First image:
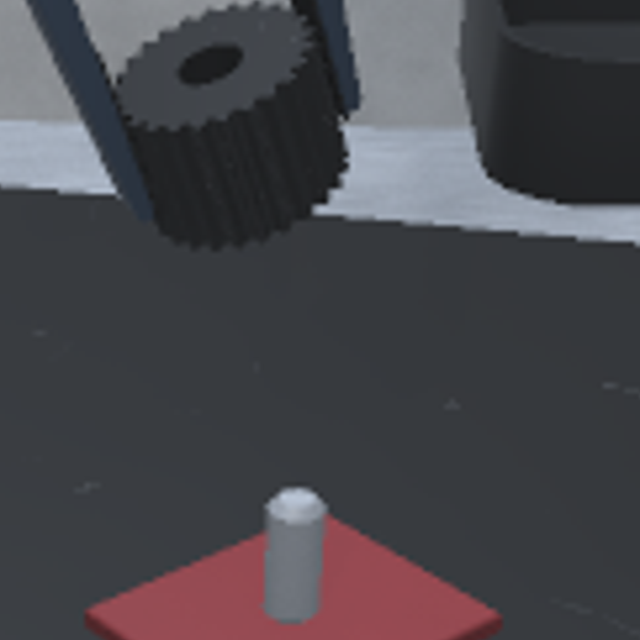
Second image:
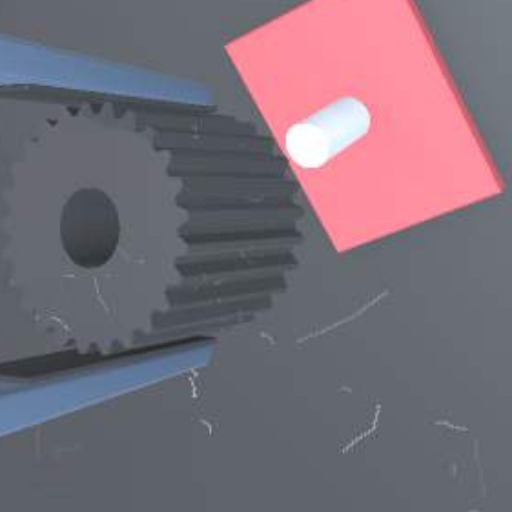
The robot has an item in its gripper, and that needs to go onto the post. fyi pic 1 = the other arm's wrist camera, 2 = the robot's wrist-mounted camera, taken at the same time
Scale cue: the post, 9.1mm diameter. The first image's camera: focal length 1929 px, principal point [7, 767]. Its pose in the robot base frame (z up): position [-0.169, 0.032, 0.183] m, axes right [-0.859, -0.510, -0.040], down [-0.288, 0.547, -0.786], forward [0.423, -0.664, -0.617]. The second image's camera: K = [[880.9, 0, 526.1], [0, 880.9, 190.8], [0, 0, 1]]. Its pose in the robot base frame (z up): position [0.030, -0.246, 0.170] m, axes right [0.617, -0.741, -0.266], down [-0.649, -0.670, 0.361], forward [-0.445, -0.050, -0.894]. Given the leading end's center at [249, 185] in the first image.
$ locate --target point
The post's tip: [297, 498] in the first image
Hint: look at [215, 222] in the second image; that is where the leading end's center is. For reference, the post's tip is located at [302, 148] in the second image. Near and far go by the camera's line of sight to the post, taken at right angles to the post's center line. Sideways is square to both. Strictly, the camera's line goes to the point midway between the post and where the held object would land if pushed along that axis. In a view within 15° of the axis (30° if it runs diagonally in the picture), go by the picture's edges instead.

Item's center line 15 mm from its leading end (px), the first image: [221, 100]
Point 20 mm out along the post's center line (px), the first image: [304, 383]
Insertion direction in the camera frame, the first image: [0.04, 0.79, 0.62]
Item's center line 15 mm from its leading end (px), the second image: [129, 226]
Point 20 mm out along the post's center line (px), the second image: [245, 185]
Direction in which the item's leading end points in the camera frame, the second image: [0.38, 0.00, 0.92]
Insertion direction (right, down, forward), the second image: [0.27, -0.36, 0.89]
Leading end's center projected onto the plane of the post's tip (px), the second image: [361, 123]
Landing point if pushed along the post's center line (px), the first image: [238, 463]

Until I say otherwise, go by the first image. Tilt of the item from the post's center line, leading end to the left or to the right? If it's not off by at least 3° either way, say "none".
Right

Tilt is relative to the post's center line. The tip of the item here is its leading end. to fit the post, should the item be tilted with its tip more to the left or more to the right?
left

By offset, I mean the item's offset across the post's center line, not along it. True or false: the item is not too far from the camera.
False

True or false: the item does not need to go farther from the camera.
True

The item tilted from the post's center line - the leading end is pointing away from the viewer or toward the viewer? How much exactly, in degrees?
14° away

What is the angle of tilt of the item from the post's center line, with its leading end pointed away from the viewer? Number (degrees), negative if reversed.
+14

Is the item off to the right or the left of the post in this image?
The left

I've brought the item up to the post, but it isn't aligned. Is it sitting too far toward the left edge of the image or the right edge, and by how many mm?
The left edge, 9.6 mm

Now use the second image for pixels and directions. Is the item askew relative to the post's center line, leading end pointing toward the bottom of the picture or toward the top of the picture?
Down

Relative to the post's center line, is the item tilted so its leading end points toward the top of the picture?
No

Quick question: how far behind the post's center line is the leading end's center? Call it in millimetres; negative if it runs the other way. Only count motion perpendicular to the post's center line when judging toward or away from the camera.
-14.2
